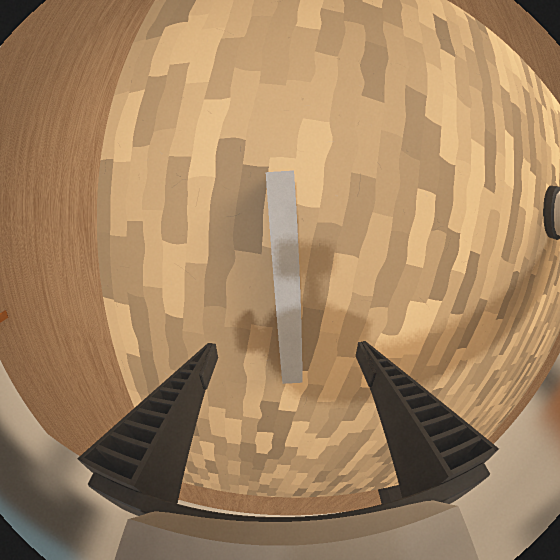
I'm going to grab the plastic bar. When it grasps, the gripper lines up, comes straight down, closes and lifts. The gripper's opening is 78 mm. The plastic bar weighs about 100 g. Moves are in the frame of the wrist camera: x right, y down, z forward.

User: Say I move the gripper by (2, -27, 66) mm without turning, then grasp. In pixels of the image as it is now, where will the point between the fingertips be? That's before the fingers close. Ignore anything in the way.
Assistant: (287, 295)

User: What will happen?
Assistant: It's held firmly, and lifts cleanly.

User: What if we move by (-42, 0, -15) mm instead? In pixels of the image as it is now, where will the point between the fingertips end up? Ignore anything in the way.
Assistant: (203, 358)

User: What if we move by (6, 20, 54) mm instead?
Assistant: (293, 354)
